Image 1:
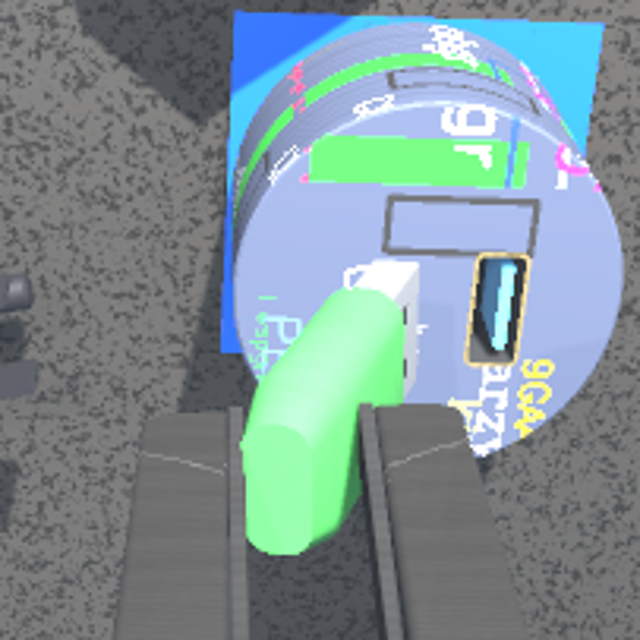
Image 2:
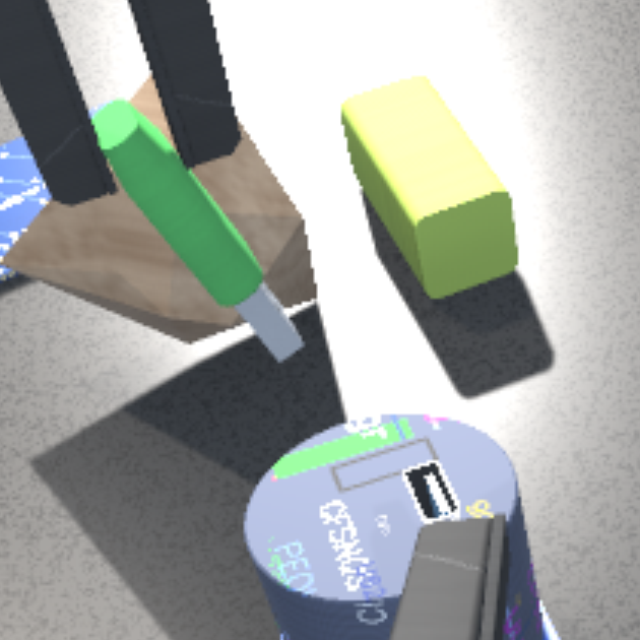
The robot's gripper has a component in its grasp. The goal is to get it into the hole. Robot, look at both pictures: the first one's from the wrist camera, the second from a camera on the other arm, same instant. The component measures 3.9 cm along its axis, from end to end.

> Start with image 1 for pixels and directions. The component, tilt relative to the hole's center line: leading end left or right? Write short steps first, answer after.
Leading end at (395, 320)
30 mm back along its center line: (307, 446)
If it were straight, that would be at (425, 465)
The difference has a component of 108.0 px left
At about 12.21 px/mm, that's 108.0 / 12.21 = 8.8 mm
Its back end leans asin(8.8 / 30) = 17° that way, so its leading end points right
Answer: Right
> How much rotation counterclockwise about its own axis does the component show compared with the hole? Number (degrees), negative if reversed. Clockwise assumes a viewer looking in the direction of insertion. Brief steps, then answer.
Across its leading end, its midline runs from (372, 318) to (418, 322)
Matched to the hole, that would run from (372, 316) to (418, 323)
So it's rolled about 5° counterclockwise
Answer: 5
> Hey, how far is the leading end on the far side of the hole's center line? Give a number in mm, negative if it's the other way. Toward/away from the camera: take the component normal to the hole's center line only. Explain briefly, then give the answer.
Image 1: leading end at (395, 320), hole at (496, 311)
Image 2: leading end at (281, 334), hole at (431, 491)
Let g be the gap along the axis, d the offset away from image 1's camera, and s the offset to the right in image 1
s ≈ -10.2 mm
In image 1 it looks -2.4 mm out along the axis: 0.41 g + 0.91 d + 0.05 s = -2.4
In image 2 it looks 27.0 mm out along the axis: 0.76 g - 0.58 d + 0.3 s = 27.0
Solving: g = 28.3 mm, d = -14.8 mm
Answer: -14.8
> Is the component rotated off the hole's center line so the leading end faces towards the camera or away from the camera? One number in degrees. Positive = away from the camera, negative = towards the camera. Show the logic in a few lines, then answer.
Leading end at (395, 320)
30 mm back along its center line: (307, 446)
If it were straight, that would be at (425, 465)
The difference has a component of 41.6 px towards the camera
At about 10.81 px/mm, that's 41.6 / 10.81 = 3.8 mm
Its back end leans asin(3.8 / 30) = 7° that way, so its leading end points away from the camera
Answer: 7
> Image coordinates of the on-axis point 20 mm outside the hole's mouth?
(521, 386)
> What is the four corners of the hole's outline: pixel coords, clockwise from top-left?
(480, 256), (527, 257), (513, 363), (467, 362)
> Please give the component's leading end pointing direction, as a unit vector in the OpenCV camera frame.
[0.33, -0.49, 0.81]
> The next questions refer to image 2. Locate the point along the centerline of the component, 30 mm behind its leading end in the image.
(154, 175)
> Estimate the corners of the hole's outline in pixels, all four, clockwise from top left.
(404, 472), (435, 462), (458, 511), (426, 521)
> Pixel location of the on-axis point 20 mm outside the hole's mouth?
(406, 390)
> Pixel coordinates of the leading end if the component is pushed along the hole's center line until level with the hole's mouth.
(326, 479)
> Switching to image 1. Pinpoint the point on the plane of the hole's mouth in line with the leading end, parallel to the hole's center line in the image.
(374, 217)
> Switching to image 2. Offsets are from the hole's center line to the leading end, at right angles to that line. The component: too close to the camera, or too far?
Too far
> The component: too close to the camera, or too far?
Too far
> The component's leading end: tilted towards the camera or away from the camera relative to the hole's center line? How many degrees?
0°
